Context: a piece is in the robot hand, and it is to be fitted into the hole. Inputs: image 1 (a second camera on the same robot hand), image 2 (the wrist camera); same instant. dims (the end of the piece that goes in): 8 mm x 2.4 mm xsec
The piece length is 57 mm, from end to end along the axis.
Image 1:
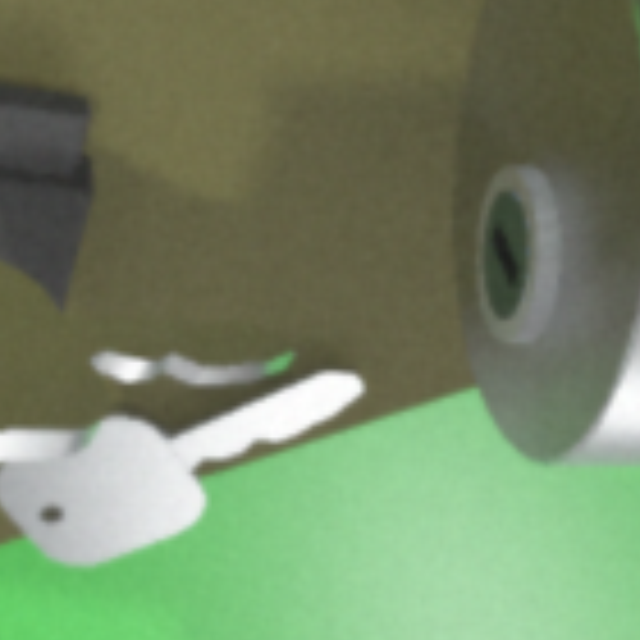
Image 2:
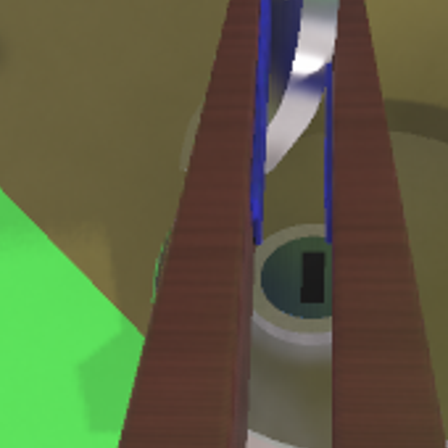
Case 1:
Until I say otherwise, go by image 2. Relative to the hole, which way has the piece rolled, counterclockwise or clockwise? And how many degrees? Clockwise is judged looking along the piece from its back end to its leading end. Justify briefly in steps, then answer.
Across its leading end, its midline runs from [180, 160] to [199, 163]
Matched to the hole, that would run from [180, 160] to [199, 164]
So it's rolled about 1° counterclockwise
=> Counterclockwise, 1°

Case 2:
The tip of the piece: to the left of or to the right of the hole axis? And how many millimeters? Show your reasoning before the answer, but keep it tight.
Leading end at [190, 162], hole at [313, 276]
Gap along the axis ≈ 21.3 mm
Pushed straight in, it lands at [202, 273]
Its miss has a component of 109.9 px left
Scale that way ≈ 7.53 px/mm
Offset = 109.9 / 7.53 = 14.6 mm
=> Left, 14.6 mm

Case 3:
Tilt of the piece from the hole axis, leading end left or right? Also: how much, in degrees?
Left, 16°

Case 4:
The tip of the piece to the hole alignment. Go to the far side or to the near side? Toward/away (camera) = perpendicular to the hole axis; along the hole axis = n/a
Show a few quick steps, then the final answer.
Image 2: leading end at [190, 162], hole at [313, 276]
Image 1: leading end at [284, 352], hole at [505, 254]
Let g be the gap along the axis, d the offset away from image 2's camera, and s the offset to the right in image 2
s ≈ -14.6 mm
In image 2 it looks 14.8 mm out along the axis: 0.64 g + 0.77 d + 0.04 s = 14.8
In image 1 it looks 23.3 mm out along the axis: 0.94 g + 0.28 d - 0.17 s = 23.3
Solving: g = 21.5 mm, d = 2.1 mm
=> Near side

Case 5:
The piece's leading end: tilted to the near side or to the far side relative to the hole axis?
Far side
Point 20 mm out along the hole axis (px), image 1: [317, 253]
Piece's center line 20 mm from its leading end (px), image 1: [140, 351]
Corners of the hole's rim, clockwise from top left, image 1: [498, 218], [519, 268], [512, 291], [491, 241]
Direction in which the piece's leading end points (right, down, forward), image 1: [0.87, 0.02, 0.50]
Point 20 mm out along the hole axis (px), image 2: [308, 172]
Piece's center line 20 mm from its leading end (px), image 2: [229, 102]
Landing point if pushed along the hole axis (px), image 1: [473, 354]

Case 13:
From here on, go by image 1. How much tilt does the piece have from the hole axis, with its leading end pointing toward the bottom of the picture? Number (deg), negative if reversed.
1
